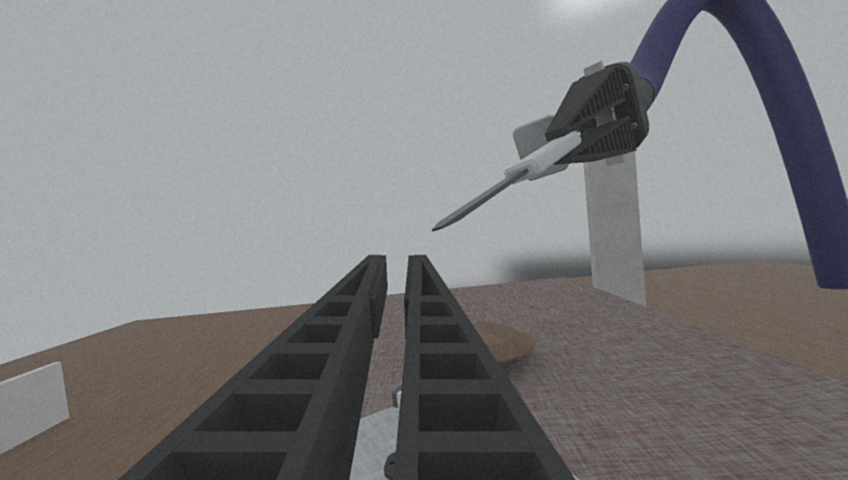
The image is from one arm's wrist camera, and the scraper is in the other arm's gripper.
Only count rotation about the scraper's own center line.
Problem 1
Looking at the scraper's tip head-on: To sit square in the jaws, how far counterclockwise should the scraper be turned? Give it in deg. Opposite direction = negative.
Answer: -6
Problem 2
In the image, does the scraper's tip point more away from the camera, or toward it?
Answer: toward
